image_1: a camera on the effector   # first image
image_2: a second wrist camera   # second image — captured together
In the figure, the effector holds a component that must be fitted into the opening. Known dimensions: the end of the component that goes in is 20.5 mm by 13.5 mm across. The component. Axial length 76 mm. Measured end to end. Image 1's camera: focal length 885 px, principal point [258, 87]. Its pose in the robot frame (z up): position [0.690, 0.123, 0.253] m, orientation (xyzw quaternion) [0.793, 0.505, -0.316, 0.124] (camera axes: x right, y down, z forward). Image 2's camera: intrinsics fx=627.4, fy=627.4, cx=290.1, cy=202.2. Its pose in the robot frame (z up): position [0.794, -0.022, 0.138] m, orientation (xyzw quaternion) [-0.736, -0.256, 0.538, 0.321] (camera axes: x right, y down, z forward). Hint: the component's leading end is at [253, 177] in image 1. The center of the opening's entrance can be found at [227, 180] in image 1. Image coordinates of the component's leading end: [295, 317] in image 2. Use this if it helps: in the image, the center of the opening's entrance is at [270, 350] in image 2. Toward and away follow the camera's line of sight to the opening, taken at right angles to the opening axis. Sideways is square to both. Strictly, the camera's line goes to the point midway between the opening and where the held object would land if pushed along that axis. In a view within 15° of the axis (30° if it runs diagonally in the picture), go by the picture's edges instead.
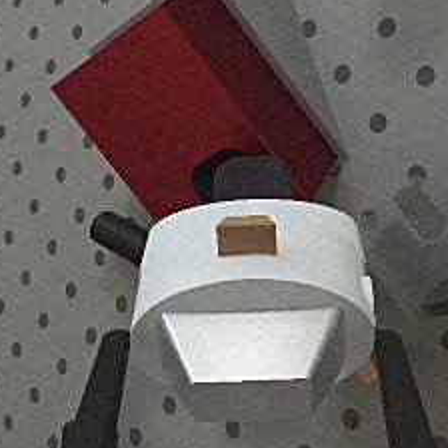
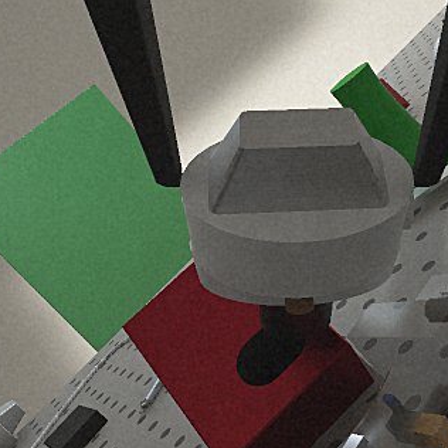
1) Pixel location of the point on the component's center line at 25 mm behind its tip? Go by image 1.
[252, 234]
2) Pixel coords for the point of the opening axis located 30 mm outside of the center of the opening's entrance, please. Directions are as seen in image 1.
[179, 239]
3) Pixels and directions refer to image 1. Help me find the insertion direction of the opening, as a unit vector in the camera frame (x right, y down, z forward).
[0.35, -0.40, 0.85]
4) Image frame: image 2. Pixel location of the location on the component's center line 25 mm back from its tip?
[296, 271]
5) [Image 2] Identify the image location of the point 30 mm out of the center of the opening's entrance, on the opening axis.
[226, 300]
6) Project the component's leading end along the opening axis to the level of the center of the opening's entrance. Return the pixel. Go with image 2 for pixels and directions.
[301, 326]
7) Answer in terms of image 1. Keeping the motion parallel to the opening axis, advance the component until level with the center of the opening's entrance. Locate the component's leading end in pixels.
[260, 167]
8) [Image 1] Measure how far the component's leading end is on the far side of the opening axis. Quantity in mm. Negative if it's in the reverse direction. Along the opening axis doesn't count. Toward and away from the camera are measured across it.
-10.1
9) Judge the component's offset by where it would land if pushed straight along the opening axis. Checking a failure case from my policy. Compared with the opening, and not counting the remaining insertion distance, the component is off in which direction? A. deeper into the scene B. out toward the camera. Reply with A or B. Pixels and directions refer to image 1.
B
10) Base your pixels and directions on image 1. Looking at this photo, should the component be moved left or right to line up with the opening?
It should be moved left.
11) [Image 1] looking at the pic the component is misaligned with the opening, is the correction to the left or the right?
to the left
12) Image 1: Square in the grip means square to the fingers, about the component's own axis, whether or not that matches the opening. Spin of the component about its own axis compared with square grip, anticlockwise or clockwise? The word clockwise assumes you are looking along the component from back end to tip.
anticlockwise
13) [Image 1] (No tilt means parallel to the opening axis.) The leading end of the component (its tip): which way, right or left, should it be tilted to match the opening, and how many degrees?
Right, 18°
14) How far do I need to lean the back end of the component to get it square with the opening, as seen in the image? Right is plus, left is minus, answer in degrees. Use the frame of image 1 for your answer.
-18°
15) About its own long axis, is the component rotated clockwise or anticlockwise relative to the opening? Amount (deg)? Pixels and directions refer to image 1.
37° clockwise
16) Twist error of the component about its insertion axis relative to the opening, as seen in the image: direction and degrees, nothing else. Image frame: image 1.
clockwise 37°
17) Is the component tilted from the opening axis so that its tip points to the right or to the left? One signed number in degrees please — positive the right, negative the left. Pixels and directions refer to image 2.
-16
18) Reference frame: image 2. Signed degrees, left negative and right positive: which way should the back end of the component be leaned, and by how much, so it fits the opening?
-16°
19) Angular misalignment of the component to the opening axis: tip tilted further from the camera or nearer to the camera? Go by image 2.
further
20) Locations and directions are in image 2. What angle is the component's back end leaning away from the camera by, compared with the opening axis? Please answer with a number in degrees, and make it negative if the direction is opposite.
-14
